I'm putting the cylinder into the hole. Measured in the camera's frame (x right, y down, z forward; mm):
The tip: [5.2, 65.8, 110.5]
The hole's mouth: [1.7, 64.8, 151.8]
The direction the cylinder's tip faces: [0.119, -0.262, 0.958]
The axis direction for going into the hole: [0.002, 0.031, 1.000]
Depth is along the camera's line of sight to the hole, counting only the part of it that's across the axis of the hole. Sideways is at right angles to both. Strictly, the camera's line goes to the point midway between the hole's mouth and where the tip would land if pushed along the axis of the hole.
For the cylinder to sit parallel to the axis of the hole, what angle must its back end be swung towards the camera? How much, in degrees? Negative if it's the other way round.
17
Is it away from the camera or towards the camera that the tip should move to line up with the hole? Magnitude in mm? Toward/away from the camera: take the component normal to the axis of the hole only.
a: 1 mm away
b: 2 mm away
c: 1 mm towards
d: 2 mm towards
d
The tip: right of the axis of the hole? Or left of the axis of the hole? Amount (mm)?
Right, 3 mm
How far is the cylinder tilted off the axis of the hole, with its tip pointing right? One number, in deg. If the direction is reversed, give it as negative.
8
